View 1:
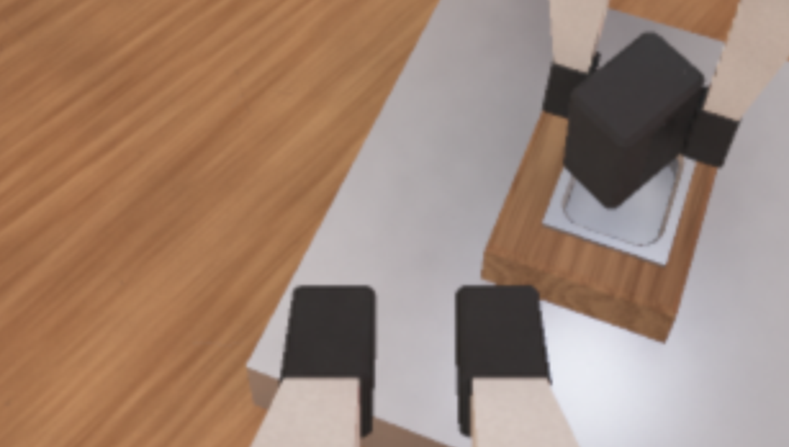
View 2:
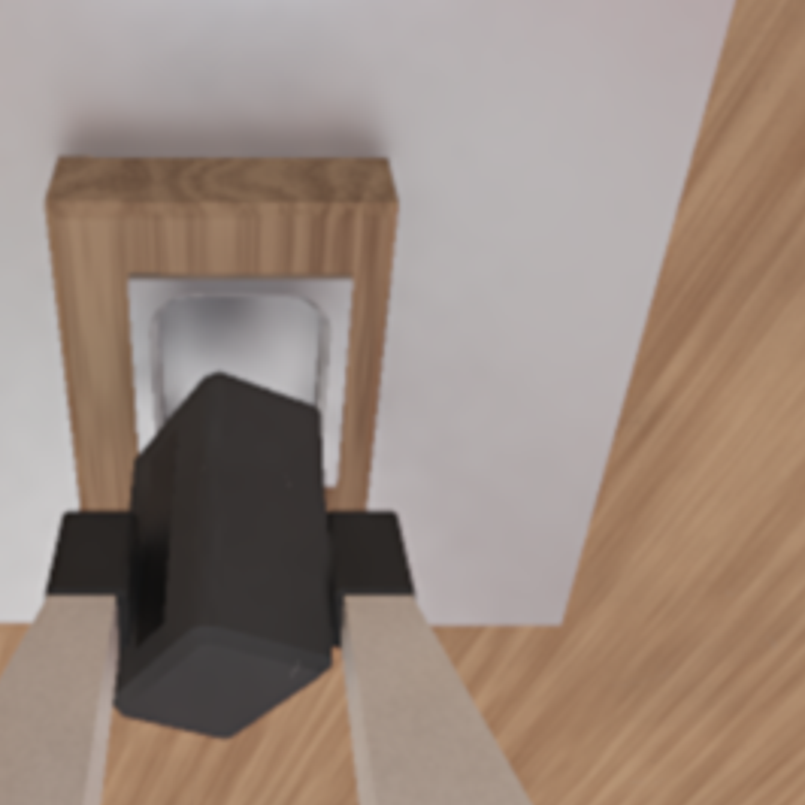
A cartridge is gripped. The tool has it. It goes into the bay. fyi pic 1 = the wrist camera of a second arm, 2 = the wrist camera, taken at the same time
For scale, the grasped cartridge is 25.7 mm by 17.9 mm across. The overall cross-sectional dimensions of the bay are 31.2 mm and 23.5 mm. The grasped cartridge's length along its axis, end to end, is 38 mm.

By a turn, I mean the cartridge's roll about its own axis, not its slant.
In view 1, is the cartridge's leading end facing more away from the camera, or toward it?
away

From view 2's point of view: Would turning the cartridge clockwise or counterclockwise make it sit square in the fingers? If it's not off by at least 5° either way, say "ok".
counterclockwise
